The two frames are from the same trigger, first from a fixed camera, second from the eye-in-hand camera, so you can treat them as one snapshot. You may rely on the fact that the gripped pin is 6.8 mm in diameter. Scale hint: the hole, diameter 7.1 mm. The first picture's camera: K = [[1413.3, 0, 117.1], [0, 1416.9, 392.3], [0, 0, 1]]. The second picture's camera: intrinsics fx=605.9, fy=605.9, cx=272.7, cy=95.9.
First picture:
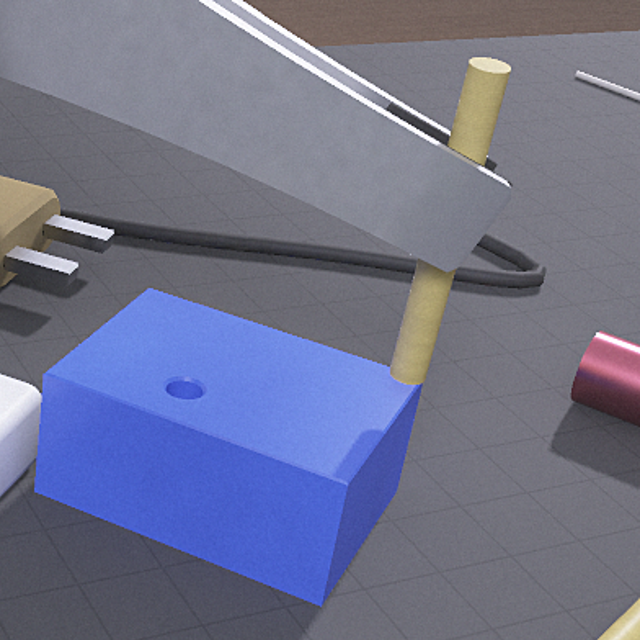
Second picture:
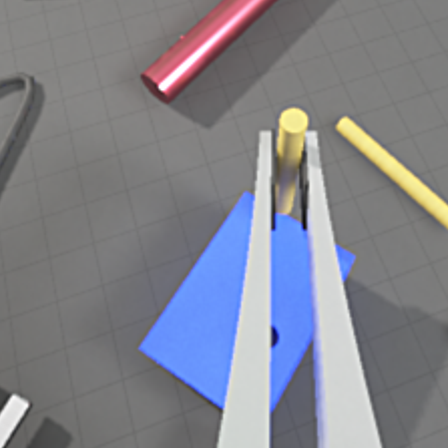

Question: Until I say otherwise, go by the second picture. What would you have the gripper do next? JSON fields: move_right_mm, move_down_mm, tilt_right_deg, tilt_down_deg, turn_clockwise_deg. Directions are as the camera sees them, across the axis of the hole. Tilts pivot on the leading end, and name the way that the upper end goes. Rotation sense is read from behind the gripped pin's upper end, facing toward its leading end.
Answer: {"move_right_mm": -4.5, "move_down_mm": 40.5, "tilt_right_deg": -2, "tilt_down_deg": 1, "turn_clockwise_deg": 0}
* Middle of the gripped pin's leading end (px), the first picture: [407, 374]
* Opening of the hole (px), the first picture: [184, 387]
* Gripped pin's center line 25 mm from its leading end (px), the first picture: [439, 256]
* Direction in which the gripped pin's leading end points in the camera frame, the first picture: [-0.11, 0.83, 0.55]
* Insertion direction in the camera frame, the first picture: [-0.09, 0.85, 0.52]
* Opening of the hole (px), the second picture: [268, 336]
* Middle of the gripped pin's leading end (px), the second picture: [281, 205]
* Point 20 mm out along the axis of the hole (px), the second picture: [267, 325]
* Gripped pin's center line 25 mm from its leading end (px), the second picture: [286, 176]
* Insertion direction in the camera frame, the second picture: [0.00, 0.50, 0.87]
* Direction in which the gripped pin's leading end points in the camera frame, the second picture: [-0.04, 0.51, 0.86]
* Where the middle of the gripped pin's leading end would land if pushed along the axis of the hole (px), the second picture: [281, 213]
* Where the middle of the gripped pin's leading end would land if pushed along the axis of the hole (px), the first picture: [399, 409]
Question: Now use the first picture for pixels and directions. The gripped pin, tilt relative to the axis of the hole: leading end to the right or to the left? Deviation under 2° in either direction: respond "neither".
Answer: neither
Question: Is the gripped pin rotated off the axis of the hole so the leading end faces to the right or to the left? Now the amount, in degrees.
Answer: 1° left
